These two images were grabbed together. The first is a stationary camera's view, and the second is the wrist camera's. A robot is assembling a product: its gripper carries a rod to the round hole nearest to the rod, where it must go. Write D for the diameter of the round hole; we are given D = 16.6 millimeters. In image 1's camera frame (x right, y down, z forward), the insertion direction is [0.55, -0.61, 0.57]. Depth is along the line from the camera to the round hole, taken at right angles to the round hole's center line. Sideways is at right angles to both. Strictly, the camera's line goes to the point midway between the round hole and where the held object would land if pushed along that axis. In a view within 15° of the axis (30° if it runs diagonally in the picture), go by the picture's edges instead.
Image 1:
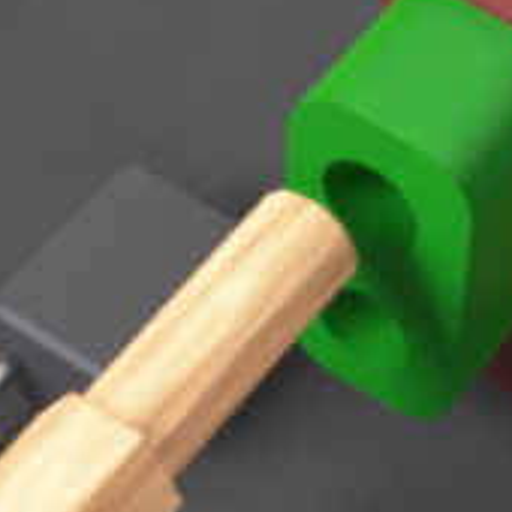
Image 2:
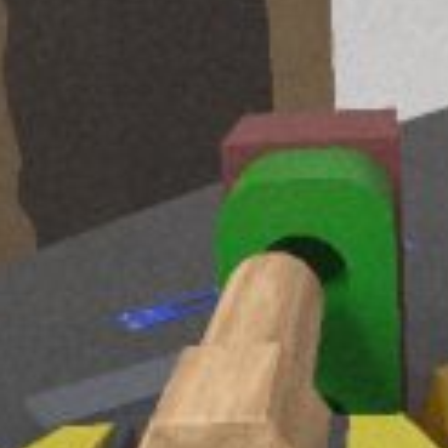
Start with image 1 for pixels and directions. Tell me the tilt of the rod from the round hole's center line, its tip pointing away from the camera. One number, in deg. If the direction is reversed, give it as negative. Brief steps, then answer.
If it were straight, the rod would be seen about 59° from end-on
It's seen about 59° from end-on
Its tail end leans 59 - 59 = 0°
Answer: 0

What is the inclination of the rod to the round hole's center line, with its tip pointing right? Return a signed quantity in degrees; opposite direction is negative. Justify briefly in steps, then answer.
Tip at (308, 236)
50 mm back along its center line: (88, 482)
If it were straight, that would be at (88, 482)
The difference has a component of 0.0 px left
At about 7.66 px/mm, that's 0.0 / 7.66 = 0.0 mm
Its tail end leans asin(0.0 / 50) = 0° that way
Answer: 0

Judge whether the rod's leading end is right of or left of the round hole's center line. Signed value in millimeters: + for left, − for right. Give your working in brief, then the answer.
Tip at (308, 236), round hole at (370, 205)
Gap along the axis ≈ 9.7 mm
Pushed straight in, it lands at (347, 192)
Its miss has a component of 25.2 px left
Scale that way ≈ 7.01 px/mm
Offset = 25.2 / 7.01 = 3.6 mm
Answer: +3.6

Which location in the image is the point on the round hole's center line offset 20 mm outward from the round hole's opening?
(288, 297)

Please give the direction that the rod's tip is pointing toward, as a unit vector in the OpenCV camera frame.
[0.55, -0.61, 0.57]

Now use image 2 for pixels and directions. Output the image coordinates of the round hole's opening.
(301, 280)

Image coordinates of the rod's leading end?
(273, 299)

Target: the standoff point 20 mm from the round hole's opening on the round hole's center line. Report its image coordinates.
(292, 320)

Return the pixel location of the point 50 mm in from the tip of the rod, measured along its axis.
(236, 438)

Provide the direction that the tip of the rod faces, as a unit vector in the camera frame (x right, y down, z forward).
[-0.01, -0.44, 0.90]

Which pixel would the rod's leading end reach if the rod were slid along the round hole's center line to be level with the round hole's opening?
(278, 281)

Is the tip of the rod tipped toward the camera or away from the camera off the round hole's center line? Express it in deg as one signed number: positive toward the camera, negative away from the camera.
0
